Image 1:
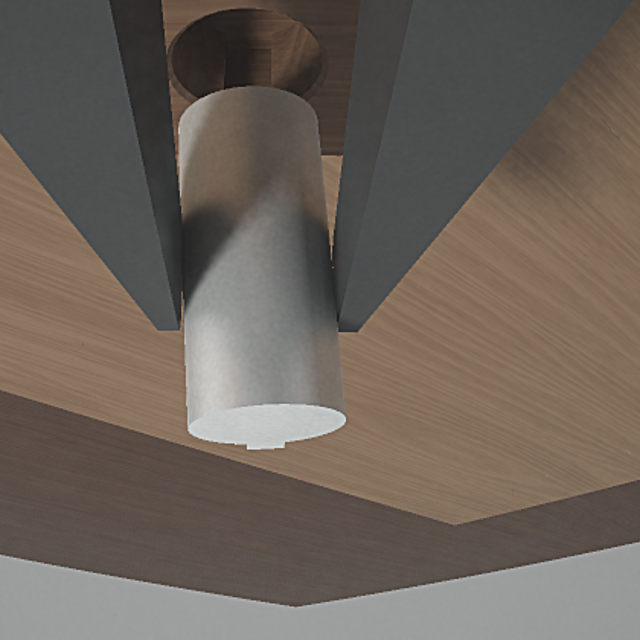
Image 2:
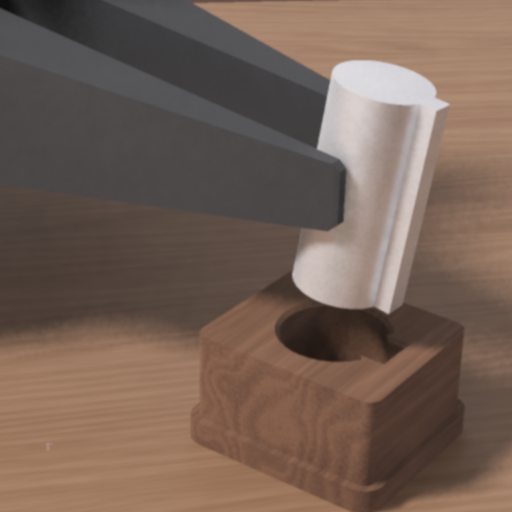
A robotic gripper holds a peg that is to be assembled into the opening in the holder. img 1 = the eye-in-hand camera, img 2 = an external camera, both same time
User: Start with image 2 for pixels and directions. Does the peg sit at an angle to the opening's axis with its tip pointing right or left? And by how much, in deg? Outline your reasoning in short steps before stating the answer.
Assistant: Tip at (341, 282)
50 mm back along its center line: (384, 83)
If it were straight, that would be at (352, 78)
The difference has a component of 31.8 px right
At about 4.69 px/mm, that's 31.8 / 4.69 = 6.8 mm
Its tail end leans asin(6.8 / 50) = 8° that way, so its tip points left
Answer: 8° left
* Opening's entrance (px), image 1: (246, 66)
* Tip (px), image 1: (248, 126)
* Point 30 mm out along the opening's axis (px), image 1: (243, 207)
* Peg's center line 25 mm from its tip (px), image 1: (256, 264)
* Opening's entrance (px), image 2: (334, 329)
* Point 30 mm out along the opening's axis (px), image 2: (340, 215)
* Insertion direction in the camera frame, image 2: [-0.09, 0.89, 0.46]
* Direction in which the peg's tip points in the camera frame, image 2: [-0.22, 0.87, 0.45]
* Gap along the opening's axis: 12.9 mm
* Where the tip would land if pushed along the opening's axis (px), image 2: (338, 330)
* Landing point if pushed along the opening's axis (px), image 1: (249, 70)
